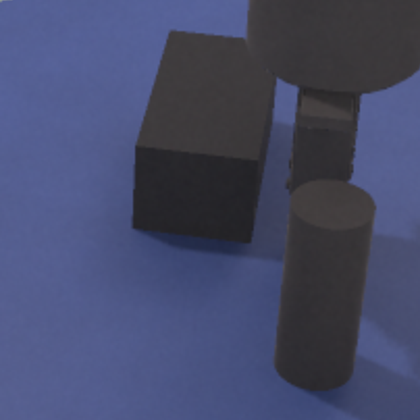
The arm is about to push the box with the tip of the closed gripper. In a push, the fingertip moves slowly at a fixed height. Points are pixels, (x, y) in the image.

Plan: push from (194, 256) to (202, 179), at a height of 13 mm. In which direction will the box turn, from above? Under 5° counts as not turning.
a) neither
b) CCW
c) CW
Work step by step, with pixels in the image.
In the image, it goes mostly up.
The center of mass is at (208, 132). Projected to the push's height, it's at (207, 147).
The push's line passes through the center of mass.
Pushing up, through the center of mass, slides it with almost no turn.
Answer: a
